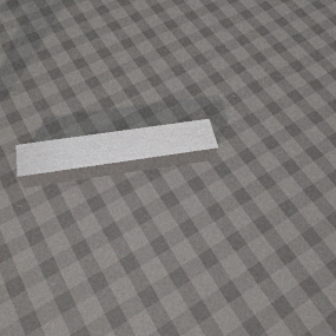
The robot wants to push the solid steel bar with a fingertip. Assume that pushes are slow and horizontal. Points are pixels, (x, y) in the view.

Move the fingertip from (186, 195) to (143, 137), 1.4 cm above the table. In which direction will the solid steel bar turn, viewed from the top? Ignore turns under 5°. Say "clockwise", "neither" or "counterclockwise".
counterclockwise

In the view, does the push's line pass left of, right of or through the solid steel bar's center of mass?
Right of it

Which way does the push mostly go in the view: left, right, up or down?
up
